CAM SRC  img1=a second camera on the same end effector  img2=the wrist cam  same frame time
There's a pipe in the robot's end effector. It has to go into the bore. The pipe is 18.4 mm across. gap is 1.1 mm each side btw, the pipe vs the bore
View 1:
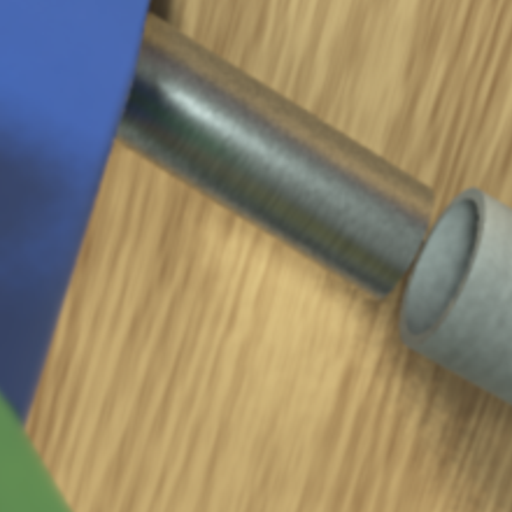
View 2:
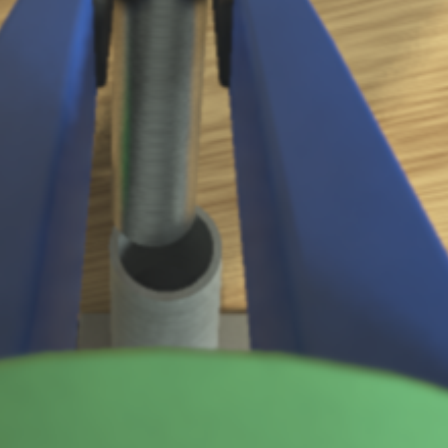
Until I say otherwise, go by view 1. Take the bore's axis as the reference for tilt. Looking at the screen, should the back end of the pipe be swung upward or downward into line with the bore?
downward
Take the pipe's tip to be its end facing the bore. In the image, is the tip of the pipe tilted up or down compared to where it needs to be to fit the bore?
down
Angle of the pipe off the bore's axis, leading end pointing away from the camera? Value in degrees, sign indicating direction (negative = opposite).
-1
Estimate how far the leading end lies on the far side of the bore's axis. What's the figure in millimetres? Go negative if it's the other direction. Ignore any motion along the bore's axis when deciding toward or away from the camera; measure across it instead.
5
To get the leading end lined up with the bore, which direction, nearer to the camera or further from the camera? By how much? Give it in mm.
5 mm nearer
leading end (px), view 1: (402, 242)
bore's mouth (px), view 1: (441, 264)
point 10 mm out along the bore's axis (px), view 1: (385, 231)
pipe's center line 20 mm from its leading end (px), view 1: (294, 175)
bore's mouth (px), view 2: (165, 245)
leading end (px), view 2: (153, 207)
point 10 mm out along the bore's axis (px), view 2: (166, 211)
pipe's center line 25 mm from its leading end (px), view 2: (156, 118)
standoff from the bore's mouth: 5 mm
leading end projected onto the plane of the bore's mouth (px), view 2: (153, 225)
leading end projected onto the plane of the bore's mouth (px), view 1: (431, 258)
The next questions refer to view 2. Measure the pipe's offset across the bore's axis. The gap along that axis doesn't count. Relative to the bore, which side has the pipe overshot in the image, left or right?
Left
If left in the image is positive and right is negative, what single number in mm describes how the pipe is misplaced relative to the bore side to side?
+3 mm
